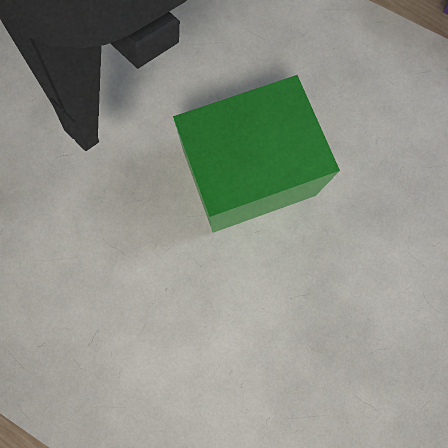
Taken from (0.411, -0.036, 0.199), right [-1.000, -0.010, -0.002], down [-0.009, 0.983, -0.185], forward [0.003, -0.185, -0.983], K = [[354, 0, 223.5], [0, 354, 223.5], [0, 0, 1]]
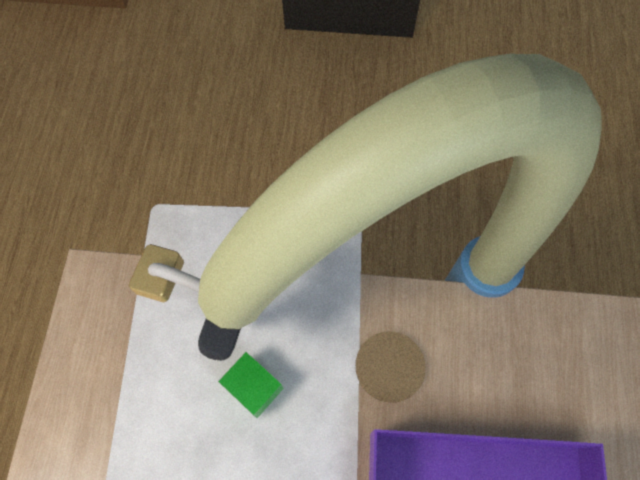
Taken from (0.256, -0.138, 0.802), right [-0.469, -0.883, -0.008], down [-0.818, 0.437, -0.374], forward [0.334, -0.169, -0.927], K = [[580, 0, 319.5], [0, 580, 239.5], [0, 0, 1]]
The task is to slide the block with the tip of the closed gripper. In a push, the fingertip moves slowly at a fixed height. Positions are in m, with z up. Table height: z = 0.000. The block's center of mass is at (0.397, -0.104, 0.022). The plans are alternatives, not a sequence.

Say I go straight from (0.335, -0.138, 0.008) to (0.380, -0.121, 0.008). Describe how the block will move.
It slides, and turns counterclockwise by about 10° (seen from above).

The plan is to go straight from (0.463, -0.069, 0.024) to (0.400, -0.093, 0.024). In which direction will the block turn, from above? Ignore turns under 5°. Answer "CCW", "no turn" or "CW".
CCW

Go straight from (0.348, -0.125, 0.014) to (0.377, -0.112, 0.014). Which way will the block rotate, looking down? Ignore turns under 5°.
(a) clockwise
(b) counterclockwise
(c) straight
c

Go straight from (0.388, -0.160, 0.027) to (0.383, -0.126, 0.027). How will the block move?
It slides, and turns clockwise by about 20° (seen from above).

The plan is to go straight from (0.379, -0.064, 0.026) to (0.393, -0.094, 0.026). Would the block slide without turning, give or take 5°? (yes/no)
yes
